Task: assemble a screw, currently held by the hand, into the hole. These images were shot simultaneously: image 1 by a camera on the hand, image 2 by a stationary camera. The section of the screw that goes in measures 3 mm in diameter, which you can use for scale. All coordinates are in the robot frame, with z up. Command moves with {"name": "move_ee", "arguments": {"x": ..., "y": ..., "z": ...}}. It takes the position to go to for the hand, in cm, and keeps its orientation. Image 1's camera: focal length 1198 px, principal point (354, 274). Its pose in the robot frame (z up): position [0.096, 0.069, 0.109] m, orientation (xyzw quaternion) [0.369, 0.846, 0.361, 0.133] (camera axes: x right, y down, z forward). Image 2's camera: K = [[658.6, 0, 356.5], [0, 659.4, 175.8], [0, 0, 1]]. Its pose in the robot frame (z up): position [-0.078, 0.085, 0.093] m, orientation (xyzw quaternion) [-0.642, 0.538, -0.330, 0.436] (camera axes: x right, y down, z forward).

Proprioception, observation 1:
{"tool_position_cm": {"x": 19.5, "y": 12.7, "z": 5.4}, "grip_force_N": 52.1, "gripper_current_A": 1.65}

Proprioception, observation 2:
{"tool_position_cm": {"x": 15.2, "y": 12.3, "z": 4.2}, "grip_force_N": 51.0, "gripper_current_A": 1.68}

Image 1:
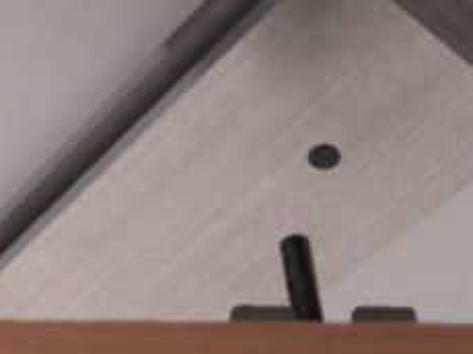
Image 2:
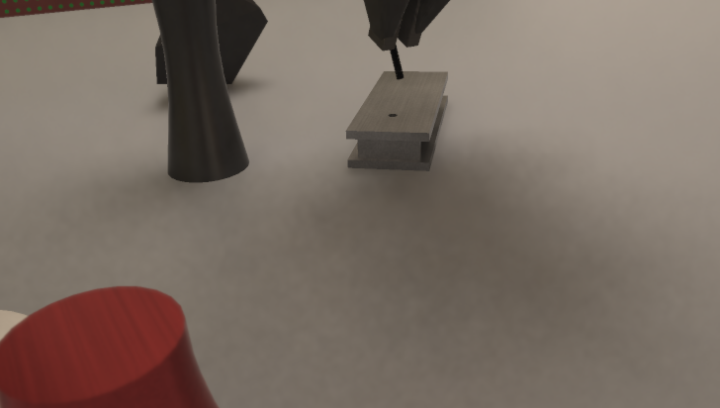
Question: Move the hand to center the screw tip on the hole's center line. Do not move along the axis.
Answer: {"name": "move_ee", "arguments": {"x": 15.1, "y": 12.6, "z": 4.2}}
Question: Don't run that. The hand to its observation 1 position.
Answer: {"name": "move_ee", "arguments": {"x": 19.5, "y": 12.7, "z": 5.4}}
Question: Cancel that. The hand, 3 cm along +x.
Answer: {"name": "move_ee", "arguments": {"x": 18.2, "y": 12.3, "z": 4.2}}
